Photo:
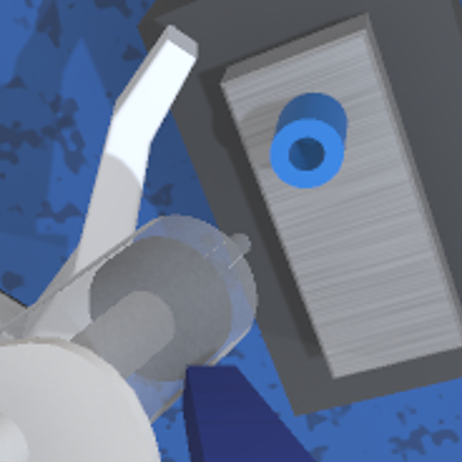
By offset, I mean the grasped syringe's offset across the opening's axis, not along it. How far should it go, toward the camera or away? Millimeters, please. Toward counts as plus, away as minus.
+7.2 mm

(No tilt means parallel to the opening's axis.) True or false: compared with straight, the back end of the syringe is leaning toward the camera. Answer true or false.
false

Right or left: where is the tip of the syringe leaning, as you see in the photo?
right

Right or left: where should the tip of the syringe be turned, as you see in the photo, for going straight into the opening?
left

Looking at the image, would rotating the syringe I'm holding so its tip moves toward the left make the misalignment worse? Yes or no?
No

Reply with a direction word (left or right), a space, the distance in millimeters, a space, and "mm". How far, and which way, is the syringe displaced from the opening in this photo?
left 6.5 mm
